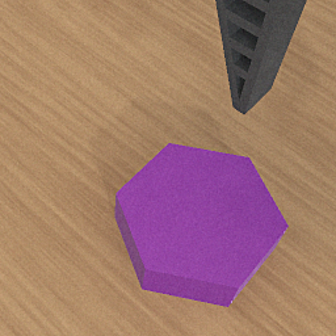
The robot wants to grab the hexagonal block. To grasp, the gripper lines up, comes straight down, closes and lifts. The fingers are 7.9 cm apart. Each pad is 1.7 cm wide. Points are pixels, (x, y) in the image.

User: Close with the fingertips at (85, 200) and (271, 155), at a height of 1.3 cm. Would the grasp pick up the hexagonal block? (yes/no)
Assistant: yes
